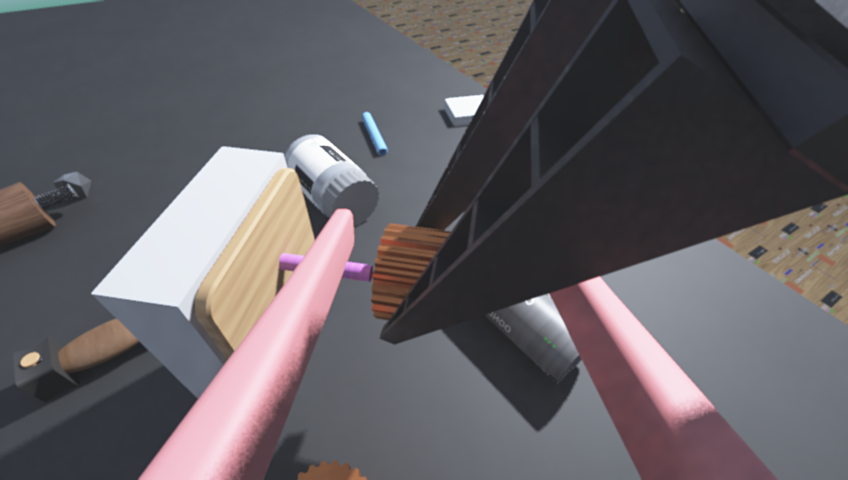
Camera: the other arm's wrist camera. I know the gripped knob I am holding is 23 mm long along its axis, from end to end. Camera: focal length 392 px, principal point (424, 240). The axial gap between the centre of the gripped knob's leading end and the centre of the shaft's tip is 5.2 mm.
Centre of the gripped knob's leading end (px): (384, 270)
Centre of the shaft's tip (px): (371, 273)
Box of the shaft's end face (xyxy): [369, 265, 373, 282]
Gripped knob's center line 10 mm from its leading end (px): (410, 274)
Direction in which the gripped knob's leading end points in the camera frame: [-0.98, -0.13, 0.12]
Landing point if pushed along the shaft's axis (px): (370, 268)
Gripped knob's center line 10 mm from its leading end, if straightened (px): (410, 274)
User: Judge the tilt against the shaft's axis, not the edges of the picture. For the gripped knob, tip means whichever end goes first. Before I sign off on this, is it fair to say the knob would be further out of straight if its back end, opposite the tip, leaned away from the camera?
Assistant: No
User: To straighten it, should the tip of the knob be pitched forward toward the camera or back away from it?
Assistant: The tip should be pitched forward toward the camera.
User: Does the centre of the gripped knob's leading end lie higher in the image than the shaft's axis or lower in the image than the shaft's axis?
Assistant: Higher
